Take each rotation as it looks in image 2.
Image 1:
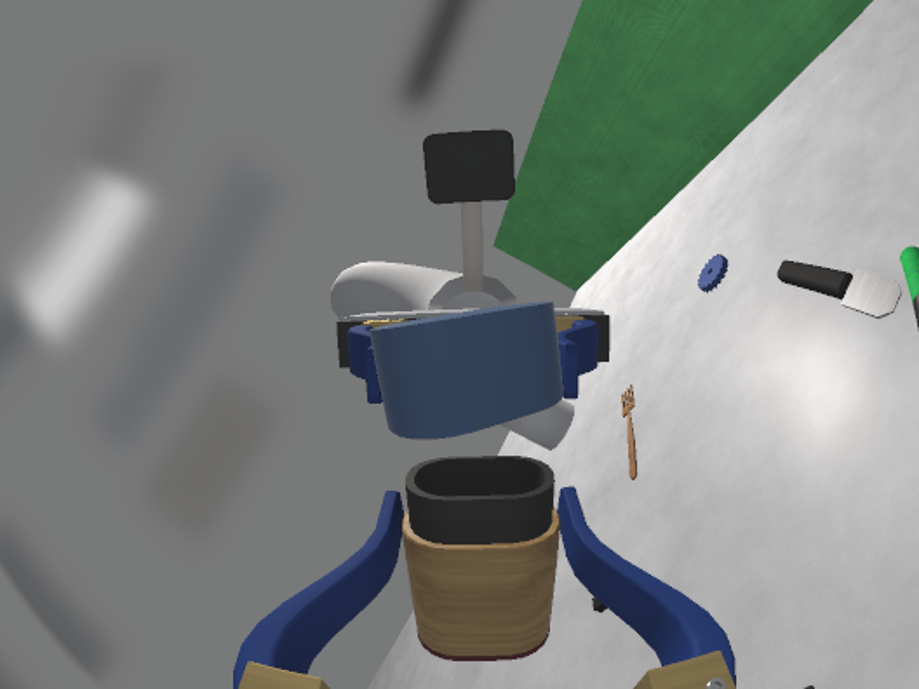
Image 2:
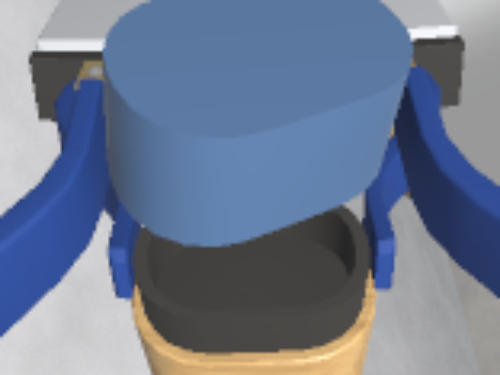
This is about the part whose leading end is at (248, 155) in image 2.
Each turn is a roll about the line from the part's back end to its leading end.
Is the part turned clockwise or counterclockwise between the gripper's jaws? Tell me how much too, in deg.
Counterclockwise, 26.1°
